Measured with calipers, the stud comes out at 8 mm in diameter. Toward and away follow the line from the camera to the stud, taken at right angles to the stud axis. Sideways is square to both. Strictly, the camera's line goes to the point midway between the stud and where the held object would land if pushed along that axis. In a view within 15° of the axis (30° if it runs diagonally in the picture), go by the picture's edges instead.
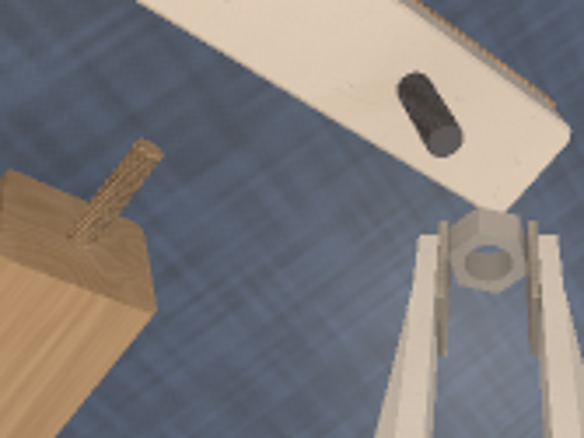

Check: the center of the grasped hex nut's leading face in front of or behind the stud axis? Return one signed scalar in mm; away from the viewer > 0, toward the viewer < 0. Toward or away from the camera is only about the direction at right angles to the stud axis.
+8.1

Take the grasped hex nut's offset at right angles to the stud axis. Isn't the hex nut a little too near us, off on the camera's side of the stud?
No

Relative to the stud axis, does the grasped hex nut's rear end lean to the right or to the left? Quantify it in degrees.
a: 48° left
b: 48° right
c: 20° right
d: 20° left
d

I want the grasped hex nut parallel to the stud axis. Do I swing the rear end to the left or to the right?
Right
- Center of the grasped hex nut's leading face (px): [488, 236]
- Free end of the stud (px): [445, 141]
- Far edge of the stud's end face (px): [453, 154]
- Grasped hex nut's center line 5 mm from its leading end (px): [488, 256]
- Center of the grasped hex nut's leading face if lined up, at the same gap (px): [481, 201]
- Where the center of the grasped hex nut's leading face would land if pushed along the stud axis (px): [452, 174]
